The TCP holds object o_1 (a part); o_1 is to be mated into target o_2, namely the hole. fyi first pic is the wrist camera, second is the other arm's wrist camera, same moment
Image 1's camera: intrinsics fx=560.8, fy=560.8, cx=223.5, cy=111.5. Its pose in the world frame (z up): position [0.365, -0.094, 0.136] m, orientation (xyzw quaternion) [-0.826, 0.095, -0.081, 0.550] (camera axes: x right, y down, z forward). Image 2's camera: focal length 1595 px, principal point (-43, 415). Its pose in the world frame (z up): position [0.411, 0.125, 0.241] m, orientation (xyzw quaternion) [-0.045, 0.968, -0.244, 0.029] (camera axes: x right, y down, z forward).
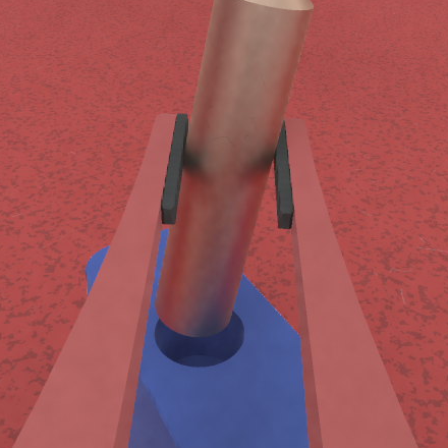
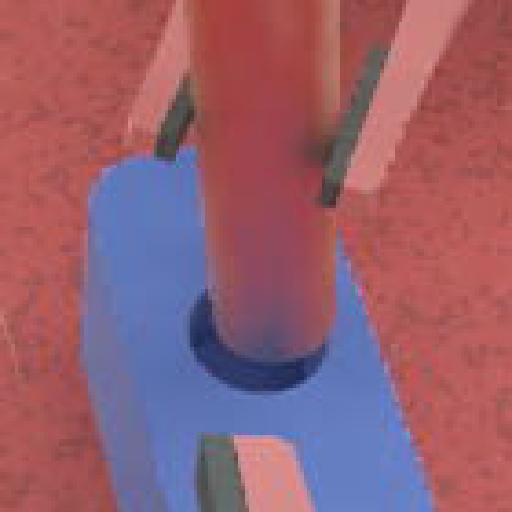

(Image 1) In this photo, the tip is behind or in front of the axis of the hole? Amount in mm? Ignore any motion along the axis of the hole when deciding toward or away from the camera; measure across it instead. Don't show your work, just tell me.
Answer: behind, 0.4 mm
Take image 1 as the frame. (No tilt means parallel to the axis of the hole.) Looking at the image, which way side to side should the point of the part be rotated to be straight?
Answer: Right
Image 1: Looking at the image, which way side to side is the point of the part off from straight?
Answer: Left
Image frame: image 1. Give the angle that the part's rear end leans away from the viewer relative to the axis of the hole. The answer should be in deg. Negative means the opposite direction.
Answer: -1.1
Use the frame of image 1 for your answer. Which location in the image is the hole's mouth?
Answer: (199, 331)
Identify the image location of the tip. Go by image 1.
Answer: (191, 314)
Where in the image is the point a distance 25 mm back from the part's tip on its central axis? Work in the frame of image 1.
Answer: (213, 221)
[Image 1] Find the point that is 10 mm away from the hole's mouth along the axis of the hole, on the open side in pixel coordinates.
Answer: (200, 295)
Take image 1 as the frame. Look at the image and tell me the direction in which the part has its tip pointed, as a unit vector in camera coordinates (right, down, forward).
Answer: [-0.20, 0.90, 0.39]
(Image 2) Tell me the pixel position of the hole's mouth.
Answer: (258, 332)
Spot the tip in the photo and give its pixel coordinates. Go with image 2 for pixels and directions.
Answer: (274, 320)
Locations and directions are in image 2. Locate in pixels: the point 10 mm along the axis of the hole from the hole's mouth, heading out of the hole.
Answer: (267, 294)
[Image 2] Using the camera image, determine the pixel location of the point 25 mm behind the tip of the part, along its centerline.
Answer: (269, 209)
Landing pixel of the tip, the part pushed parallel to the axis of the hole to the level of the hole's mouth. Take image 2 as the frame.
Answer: (270, 337)
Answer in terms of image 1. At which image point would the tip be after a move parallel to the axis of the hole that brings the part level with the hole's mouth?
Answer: (191, 329)
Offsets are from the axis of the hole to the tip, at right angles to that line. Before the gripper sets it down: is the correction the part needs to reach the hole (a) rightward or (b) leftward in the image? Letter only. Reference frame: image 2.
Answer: b
